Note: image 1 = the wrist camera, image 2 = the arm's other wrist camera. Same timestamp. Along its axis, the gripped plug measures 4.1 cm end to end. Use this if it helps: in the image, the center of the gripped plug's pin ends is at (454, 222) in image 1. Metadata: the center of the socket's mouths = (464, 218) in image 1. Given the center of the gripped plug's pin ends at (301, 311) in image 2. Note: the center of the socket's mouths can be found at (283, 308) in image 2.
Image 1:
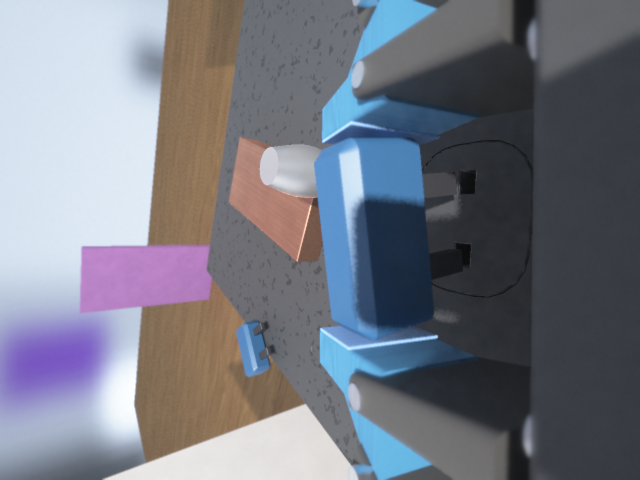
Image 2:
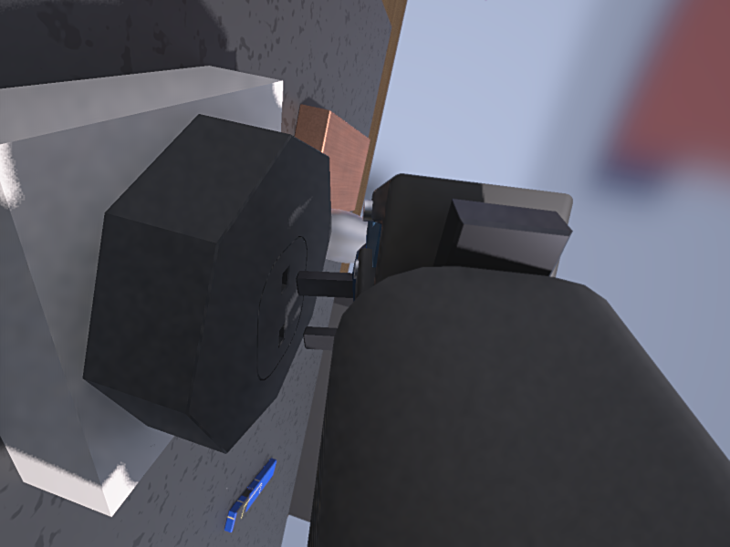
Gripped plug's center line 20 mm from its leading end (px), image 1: (402, 231)
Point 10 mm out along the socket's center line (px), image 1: (446, 217)
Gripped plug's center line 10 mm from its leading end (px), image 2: (333, 313)
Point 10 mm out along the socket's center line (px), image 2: (313, 317)
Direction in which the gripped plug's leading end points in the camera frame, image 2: [-0.99, -0.04, 0.10]
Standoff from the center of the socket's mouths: 6.1 mm
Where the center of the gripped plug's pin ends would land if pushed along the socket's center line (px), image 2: (283, 306)
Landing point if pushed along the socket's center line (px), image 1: (465, 222)
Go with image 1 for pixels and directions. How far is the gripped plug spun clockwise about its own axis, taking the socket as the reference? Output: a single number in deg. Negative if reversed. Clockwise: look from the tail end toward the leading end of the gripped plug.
-3
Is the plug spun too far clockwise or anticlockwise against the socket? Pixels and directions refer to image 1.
anticlockwise
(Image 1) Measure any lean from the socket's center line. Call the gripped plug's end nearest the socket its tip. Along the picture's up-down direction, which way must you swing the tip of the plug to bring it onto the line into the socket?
Downward
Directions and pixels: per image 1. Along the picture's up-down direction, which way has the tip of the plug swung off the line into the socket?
Upward
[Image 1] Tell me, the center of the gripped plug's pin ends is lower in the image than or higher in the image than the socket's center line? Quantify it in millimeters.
Lower, 1.1 mm
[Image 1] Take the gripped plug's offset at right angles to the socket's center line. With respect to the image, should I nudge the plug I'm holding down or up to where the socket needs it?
up
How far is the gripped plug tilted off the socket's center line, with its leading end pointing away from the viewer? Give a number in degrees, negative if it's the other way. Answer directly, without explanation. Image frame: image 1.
-9
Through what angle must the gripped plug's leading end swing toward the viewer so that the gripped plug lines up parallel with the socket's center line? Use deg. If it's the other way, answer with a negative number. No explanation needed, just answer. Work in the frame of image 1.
-9
